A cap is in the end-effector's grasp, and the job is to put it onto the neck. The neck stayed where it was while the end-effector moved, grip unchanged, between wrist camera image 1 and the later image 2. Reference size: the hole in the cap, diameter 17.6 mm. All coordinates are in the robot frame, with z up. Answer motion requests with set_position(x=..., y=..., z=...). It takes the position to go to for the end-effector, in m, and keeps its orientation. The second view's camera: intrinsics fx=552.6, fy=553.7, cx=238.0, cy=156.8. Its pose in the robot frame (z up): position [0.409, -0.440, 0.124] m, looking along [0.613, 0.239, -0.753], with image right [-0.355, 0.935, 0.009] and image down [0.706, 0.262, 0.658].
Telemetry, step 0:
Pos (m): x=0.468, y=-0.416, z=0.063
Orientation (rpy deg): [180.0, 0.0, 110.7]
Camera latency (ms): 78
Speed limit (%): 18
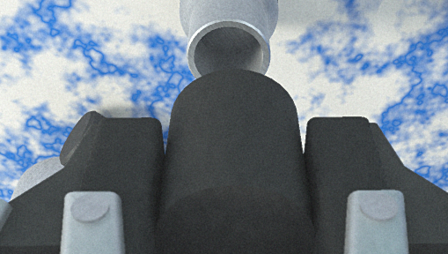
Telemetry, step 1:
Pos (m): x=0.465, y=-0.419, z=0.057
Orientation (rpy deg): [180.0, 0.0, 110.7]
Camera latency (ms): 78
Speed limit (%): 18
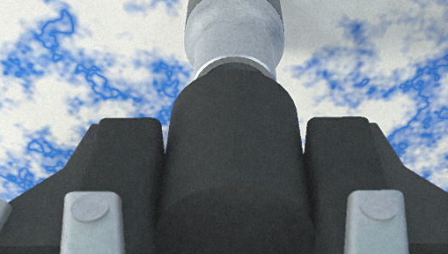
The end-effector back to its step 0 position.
set_position(x=0.468, y=-0.416, z=0.063)
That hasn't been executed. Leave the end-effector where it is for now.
set_position(x=0.465, y=-0.419, z=0.057)
